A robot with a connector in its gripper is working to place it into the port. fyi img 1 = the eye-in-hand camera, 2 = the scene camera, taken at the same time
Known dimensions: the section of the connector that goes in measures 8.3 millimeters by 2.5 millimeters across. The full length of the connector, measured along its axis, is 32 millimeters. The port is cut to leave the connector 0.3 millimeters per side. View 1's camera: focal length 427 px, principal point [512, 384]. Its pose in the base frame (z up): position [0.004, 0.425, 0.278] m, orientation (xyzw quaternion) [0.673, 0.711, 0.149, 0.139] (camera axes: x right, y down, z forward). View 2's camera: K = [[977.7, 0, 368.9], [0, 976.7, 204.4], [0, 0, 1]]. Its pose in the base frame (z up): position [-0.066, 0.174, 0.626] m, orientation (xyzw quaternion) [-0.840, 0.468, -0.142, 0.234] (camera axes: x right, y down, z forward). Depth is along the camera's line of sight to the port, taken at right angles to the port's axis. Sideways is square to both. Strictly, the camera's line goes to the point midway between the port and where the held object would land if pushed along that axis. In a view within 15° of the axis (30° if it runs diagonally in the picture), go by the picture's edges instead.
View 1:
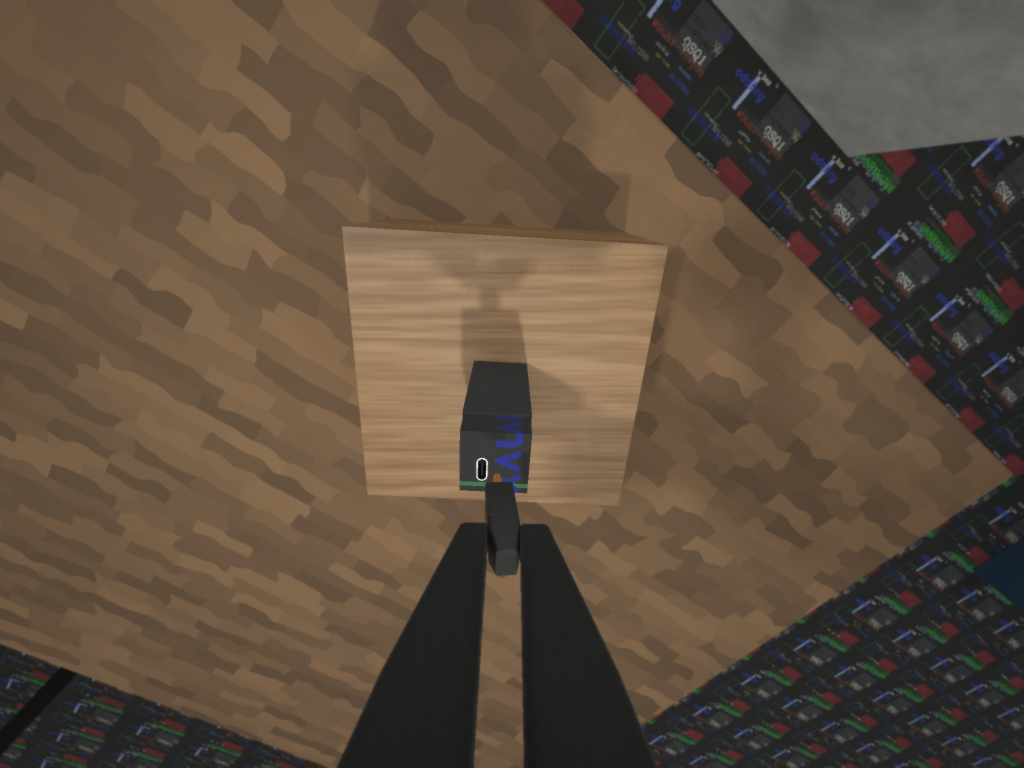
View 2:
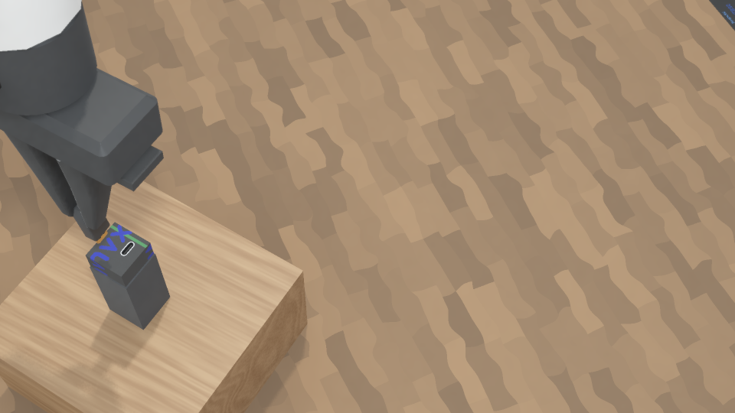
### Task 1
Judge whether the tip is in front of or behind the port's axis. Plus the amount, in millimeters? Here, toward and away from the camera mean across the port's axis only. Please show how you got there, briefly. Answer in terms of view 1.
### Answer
View 1: tip at [496, 484], port at [482, 469]
View 2: tip at [102, 237], port at [127, 248]
Let g be the gap along the axis, d the offset away from view 1's camera, and s the offset to the right in view 1
s ≈ 5.4 mm
In view 1 it looks 4.1 mm out along the axis: 0.57 g + 0.82 d - 0.02 s = 4.1
In view 2 it looks -10.2 mm across the axis (right is positive): 0.85 d - 0.52 s = -10.2
Solving: g = 19.9 mm, d = -8.7 mm
So: in front, 8.7 mm

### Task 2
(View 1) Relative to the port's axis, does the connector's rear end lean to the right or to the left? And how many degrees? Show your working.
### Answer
Tip at [496, 484]
30 mm back along its center line: [505, 555]
If it were straight, that would be at [493, 558]
The difference has a component of 12.2 px to the right
At about 4.03 px/mm, that's 12.2 / 4.03 = 3.0 mm
Its rear end leans asin(3.0 / 30) = 6° that way, so its tip points to the left
So: right, 6°

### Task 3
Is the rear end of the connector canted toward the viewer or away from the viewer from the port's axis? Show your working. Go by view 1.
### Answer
If it were straight, the connector would be seen about 37° from end-on
It's seen about 35° from end-on
Its rear end leans 37 - 35 = 2° toward the viewer, so its tip points away from the viewer
So: toward
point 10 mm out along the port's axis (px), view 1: [480, 486]
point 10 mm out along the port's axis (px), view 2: [124, 239]
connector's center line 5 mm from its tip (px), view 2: [99, 232]
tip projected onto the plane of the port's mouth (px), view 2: [109, 255]
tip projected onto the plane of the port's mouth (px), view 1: [498, 450]

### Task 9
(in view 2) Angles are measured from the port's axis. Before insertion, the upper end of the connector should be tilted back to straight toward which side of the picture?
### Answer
Right

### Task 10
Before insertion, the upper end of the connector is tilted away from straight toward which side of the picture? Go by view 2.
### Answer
Left
